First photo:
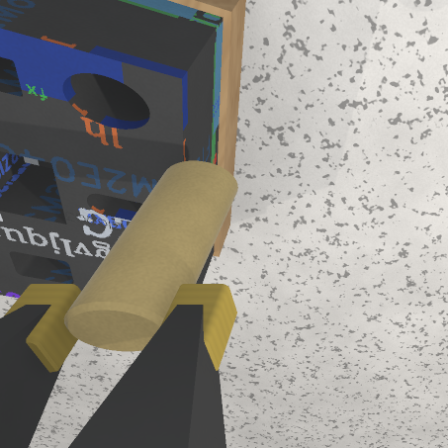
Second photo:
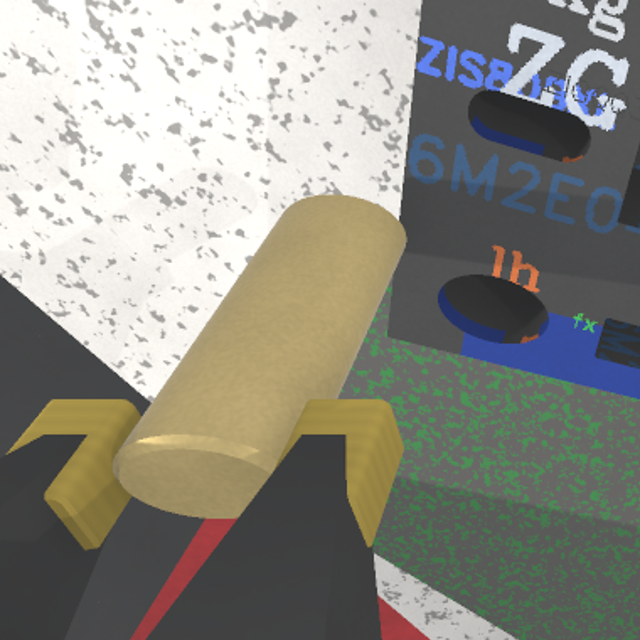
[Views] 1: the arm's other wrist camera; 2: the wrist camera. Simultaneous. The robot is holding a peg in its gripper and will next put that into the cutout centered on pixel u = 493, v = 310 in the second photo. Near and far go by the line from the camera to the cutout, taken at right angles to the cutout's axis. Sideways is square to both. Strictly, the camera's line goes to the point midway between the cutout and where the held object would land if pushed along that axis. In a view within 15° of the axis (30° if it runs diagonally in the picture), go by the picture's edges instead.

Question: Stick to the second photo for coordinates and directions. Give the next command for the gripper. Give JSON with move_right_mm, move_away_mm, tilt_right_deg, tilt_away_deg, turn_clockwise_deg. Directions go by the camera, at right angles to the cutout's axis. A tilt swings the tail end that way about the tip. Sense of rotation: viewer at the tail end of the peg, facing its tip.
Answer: {"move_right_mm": 29.8, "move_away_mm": 5.9, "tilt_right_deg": -3, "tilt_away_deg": -3, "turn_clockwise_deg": 17}
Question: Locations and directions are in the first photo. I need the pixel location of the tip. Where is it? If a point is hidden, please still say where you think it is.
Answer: (202, 182)
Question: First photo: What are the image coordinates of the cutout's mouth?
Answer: (107, 102)
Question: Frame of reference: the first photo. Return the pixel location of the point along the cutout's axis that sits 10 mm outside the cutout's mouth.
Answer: (92, 120)
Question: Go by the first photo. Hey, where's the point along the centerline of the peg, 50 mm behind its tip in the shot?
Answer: (136, 296)
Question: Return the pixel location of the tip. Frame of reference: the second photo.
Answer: (345, 230)
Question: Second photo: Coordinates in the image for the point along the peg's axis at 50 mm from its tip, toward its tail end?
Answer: (235, 425)
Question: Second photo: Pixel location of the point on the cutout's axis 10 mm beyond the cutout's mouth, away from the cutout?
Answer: (484, 338)
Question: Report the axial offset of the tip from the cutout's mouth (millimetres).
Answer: 7.6 mm
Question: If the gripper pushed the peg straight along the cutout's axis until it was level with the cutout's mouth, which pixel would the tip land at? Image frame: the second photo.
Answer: (358, 211)
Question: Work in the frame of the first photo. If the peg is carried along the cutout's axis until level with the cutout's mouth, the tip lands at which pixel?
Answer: (208, 167)
